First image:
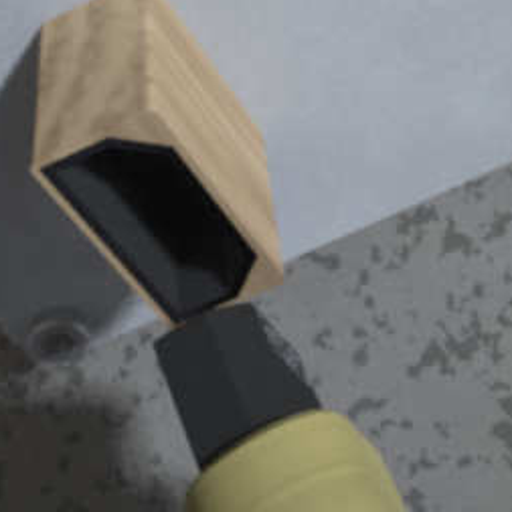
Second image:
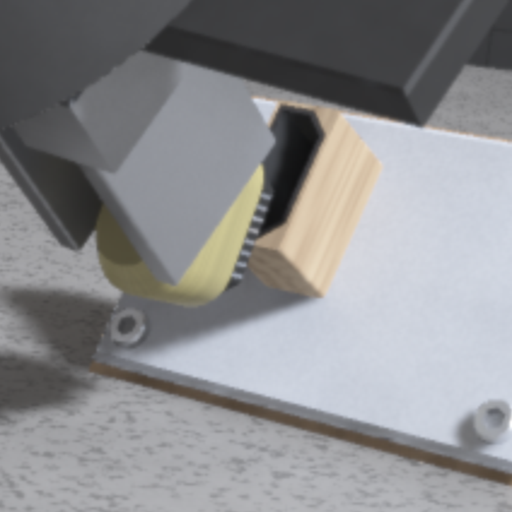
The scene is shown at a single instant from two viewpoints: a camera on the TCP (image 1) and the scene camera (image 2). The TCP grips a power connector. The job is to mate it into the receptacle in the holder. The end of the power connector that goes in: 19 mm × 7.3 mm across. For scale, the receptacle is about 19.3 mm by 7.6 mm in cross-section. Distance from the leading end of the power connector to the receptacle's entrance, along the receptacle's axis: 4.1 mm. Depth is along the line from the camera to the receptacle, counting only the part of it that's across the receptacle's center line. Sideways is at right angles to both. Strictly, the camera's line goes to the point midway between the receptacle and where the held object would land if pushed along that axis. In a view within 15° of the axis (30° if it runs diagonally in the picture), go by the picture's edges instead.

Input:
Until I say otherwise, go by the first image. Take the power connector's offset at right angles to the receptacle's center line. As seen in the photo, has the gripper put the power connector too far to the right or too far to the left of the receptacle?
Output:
It has put it too far to the right.
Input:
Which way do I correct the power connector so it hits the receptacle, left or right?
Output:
left
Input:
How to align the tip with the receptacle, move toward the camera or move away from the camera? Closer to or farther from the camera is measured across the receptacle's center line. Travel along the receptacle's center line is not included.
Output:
toward
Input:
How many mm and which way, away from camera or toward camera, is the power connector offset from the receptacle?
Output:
10.0 mm away from the camera.
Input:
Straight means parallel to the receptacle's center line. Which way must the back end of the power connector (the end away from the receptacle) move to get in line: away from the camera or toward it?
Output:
Toward it
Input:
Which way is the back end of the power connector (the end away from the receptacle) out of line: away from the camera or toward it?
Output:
Away from the camera
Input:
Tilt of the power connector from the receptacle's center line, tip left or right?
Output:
left
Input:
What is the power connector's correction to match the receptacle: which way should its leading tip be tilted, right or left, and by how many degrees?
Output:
Right, 17 degrees
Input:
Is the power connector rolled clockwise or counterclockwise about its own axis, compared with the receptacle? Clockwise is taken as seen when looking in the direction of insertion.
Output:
clockwise
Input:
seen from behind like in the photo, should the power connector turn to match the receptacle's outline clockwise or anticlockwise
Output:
anticlockwise
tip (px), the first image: (233, 350)
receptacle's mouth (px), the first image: (163, 227)
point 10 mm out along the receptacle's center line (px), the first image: (169, 342)
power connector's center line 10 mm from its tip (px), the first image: (287, 479)
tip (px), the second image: (234, 229)
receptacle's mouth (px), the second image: (278, 173)
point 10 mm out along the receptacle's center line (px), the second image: (247, 139)
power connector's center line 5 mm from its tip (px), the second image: (220, 225)
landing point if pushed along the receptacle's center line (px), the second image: (247, 242)
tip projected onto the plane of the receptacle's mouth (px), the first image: (229, 306)
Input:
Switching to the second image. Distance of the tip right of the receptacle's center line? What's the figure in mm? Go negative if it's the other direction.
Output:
-9.6
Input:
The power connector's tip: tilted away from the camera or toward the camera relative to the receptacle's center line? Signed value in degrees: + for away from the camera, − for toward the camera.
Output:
19
